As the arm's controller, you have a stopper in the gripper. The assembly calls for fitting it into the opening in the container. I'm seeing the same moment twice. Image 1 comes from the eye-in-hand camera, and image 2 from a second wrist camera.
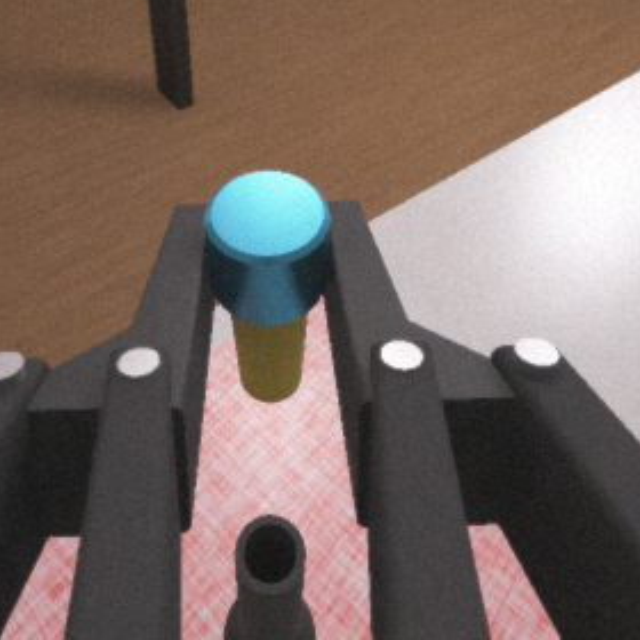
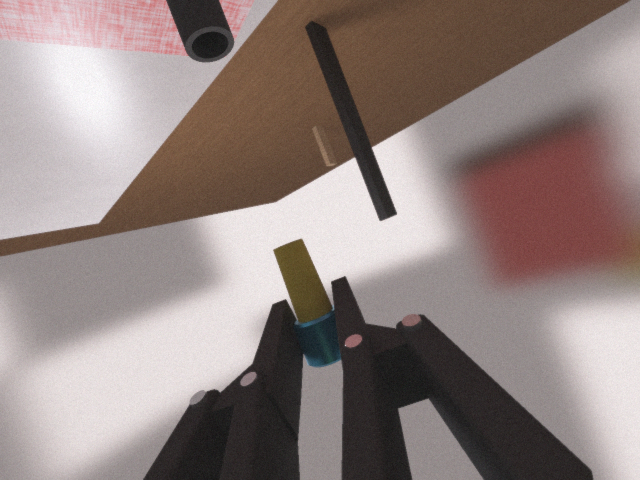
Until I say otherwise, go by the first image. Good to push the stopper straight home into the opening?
Yes. It's lined up and straight, so push it straight in.
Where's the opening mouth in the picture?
(270, 552)
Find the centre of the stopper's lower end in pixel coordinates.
(270, 373)
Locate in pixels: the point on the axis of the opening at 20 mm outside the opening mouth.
(270, 517)
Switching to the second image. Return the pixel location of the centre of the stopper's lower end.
(287, 244)
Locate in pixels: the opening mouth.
(210, 45)
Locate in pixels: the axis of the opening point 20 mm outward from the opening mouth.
(229, 95)
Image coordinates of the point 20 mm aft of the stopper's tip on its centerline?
(307, 292)
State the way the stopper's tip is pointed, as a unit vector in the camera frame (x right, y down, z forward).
[-0.37, -0.93, 0.03]
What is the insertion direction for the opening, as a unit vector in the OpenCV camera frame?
[-0.36, -0.93, -0.01]
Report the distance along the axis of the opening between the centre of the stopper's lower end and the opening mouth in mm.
81 mm
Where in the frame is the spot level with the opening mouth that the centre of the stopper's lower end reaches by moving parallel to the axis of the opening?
(210, 45)
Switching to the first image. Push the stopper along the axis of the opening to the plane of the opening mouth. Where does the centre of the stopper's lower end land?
(269, 553)
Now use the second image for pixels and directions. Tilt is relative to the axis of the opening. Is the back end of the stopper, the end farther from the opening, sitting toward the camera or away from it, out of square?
Toward the camera
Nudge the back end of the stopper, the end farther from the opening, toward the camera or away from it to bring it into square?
Away from it
